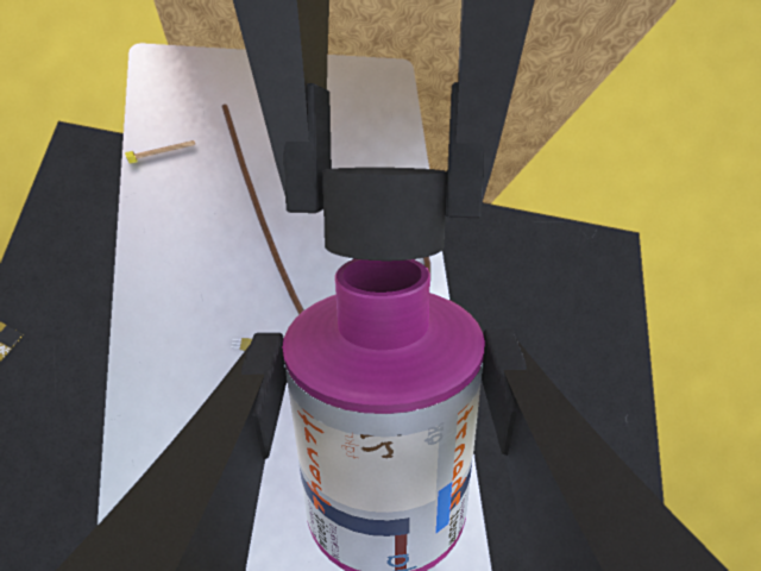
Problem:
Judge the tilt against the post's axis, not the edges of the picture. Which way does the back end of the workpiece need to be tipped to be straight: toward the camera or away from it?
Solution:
The back end needs to be tipped toward the camera.
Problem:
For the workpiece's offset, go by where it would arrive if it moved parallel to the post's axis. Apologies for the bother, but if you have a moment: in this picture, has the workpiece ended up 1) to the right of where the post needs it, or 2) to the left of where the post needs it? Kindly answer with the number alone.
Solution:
1
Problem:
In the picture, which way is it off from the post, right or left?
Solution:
right
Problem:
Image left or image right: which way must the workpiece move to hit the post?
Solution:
Image left
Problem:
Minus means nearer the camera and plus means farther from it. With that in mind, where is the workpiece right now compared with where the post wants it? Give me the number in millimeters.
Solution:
+3 mm
